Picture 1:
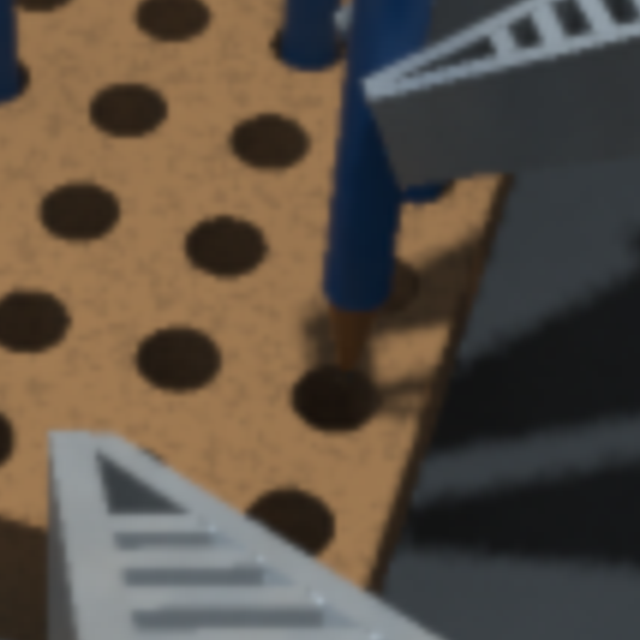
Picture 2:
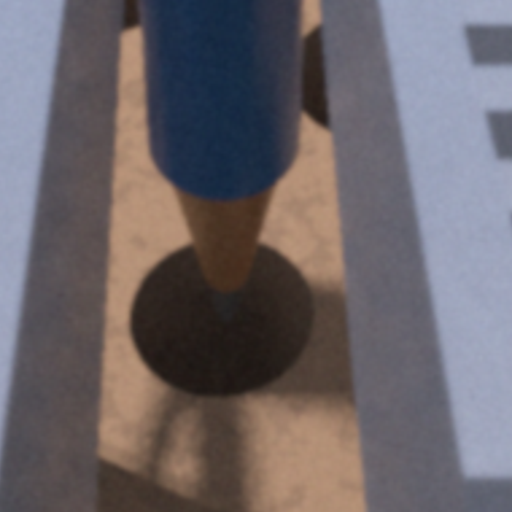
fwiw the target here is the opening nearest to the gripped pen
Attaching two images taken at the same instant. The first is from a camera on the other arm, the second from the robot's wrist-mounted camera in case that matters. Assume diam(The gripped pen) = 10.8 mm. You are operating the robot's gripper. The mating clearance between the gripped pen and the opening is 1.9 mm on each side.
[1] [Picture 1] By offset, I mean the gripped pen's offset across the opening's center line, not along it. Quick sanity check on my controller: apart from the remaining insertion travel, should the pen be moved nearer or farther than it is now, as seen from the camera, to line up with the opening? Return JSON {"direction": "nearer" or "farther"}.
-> {"direction": "nearer"}

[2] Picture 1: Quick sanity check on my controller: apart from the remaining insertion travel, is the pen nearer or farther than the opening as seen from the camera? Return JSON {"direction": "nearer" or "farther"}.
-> {"direction": "farther"}

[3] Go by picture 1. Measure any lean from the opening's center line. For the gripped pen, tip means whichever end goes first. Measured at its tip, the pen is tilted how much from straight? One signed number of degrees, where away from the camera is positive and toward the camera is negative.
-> -3°

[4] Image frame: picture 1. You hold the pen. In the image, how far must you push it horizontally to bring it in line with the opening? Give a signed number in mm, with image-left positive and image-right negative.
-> +1.1 mm

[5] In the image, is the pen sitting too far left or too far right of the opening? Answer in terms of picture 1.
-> Right

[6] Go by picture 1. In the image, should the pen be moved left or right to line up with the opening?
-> Left
